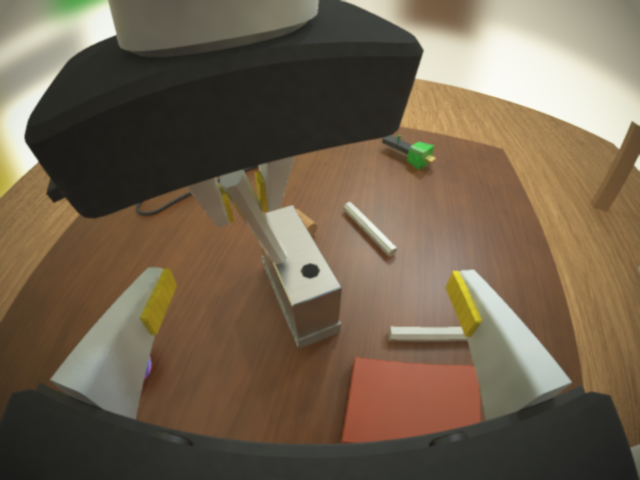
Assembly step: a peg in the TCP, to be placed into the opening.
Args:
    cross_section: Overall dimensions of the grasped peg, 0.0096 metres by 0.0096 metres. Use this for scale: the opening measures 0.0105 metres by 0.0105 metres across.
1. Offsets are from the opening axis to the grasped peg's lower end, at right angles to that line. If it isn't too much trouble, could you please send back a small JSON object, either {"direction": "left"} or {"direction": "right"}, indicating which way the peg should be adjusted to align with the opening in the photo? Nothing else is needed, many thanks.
{"direction": "right"}

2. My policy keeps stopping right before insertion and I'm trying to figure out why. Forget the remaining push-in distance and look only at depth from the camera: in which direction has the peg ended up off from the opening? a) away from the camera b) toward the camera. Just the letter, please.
a

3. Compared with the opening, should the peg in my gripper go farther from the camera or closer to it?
It should go closer to the camera.

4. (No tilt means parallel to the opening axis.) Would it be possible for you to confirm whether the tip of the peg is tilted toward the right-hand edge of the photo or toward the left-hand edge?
It is tilted toward the right-hand edge.

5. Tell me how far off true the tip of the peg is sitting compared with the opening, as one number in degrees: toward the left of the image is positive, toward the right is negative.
-9°

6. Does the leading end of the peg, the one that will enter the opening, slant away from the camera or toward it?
away

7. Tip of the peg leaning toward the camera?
No
